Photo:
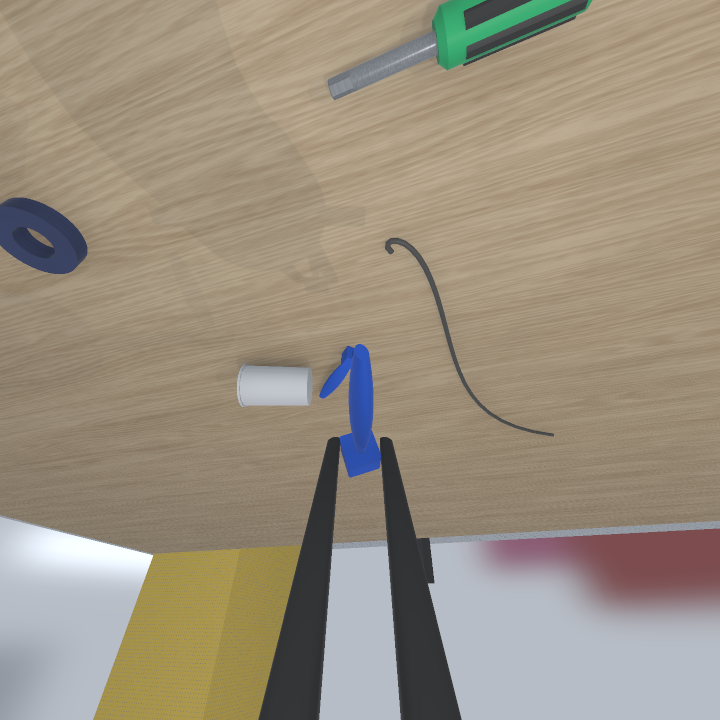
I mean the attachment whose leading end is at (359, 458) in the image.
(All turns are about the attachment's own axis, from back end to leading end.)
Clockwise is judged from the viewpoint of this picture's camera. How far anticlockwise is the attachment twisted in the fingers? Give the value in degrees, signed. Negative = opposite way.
18.0

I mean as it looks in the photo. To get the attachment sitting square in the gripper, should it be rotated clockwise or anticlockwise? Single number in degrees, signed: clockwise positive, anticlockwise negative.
18.0

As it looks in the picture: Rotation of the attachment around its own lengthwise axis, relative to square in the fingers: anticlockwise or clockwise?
Anticlockwise

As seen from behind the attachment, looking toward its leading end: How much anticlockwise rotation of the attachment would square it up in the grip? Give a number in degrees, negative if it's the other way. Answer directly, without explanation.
-18.0
